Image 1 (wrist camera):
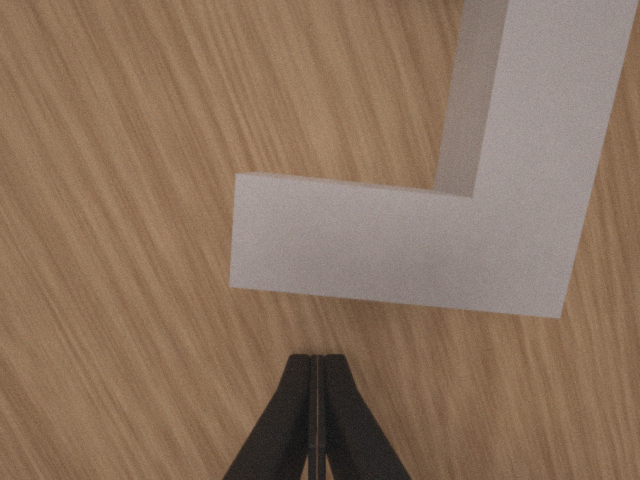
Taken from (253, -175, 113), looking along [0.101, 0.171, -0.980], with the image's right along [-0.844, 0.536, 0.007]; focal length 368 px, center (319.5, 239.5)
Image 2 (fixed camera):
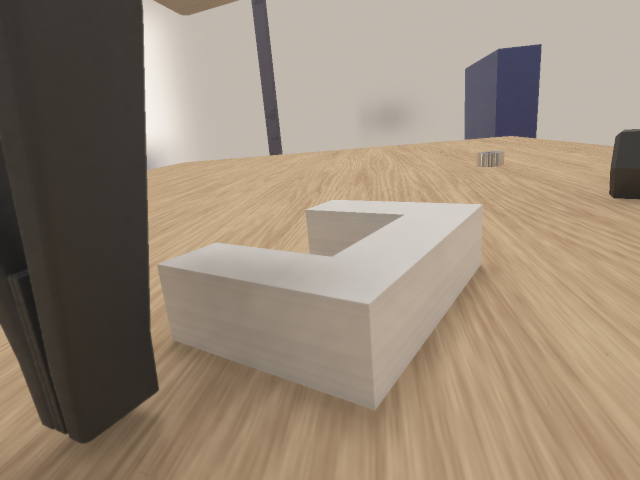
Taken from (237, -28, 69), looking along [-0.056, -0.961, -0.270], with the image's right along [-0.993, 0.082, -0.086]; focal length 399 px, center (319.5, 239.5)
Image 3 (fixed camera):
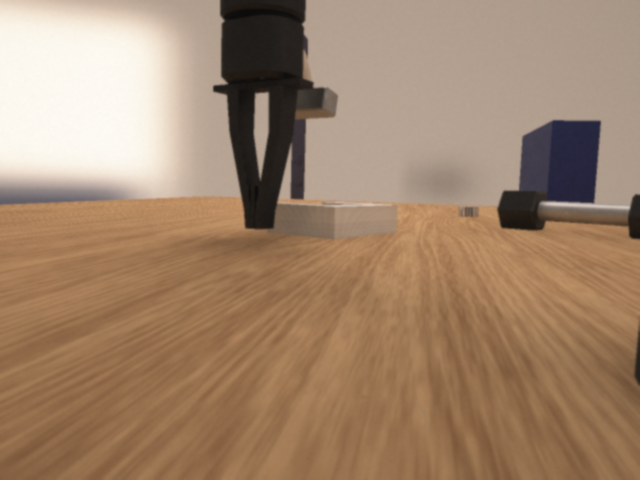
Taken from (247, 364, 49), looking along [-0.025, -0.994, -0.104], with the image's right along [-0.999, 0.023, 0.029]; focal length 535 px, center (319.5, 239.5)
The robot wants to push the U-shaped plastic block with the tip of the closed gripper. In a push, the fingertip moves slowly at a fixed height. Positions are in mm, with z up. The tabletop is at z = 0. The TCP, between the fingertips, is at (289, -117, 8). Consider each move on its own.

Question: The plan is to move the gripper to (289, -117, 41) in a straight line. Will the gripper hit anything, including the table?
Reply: No

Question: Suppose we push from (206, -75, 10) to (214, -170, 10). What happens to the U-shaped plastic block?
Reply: It slides, and turns clockwise by about 15° (seen from above).

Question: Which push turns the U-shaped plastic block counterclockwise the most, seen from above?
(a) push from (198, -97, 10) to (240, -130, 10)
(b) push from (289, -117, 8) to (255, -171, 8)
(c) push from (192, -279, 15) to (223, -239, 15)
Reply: (c)

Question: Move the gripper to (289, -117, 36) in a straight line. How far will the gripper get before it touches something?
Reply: All the way

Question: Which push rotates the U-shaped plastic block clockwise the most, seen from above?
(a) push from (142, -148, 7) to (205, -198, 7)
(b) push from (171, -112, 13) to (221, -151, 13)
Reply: (b)

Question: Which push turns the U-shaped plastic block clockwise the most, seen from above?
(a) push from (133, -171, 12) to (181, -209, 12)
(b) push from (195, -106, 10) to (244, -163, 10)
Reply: (b)

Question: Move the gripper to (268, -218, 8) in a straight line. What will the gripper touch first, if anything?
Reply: The U-shaped plastic block

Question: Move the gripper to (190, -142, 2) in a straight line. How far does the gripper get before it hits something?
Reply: About 33 mm
